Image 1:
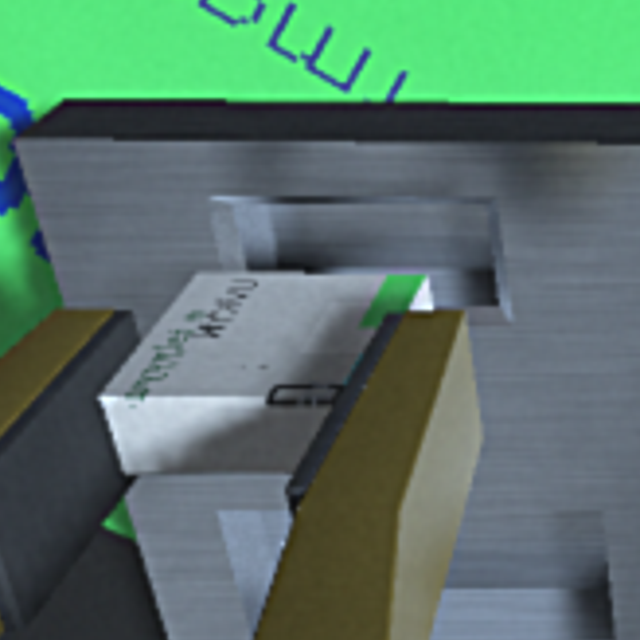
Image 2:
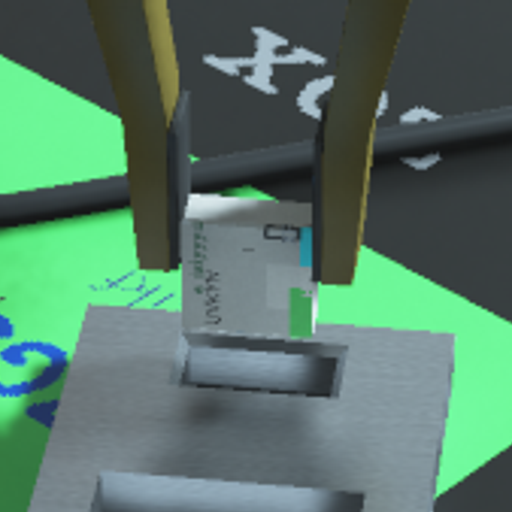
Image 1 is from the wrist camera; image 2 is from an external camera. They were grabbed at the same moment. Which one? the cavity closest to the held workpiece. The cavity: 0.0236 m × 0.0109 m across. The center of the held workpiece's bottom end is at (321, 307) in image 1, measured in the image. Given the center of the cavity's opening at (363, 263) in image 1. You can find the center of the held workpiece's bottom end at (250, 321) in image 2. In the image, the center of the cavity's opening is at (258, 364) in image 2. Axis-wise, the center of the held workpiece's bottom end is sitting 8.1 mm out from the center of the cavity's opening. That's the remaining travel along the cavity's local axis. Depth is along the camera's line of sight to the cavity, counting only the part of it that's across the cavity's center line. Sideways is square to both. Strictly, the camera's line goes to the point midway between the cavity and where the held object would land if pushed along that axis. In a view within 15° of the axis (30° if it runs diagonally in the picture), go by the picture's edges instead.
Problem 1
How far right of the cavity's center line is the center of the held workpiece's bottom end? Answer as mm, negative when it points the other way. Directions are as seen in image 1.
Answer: -1.1
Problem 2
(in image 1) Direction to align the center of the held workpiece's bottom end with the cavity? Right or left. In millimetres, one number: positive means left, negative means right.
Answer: -1.1
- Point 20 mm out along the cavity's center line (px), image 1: (292, 381)
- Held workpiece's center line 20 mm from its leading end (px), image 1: (239, 438)
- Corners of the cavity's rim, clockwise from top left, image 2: (189, 338), (338, 350), (329, 392), (178, 379)
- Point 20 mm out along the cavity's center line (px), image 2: (258, 257)
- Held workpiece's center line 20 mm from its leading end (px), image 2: (250, 211)
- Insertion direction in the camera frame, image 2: [0.00, 0.70, 0.71]
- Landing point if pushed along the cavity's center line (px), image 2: (250, 364)
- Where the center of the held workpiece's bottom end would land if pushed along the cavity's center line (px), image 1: (349, 263)
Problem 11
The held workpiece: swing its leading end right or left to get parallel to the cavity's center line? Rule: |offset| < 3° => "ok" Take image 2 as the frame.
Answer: ok
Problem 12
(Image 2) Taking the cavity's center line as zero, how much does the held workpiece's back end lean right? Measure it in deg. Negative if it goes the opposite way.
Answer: 0
